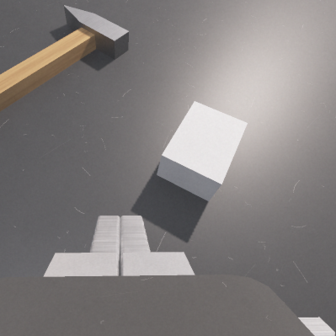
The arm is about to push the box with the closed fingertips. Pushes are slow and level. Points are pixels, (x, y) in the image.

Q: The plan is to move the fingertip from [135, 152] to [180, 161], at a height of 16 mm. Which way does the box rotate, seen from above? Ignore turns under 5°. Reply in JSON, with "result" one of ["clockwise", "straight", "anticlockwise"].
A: {"result": "anticlockwise"}
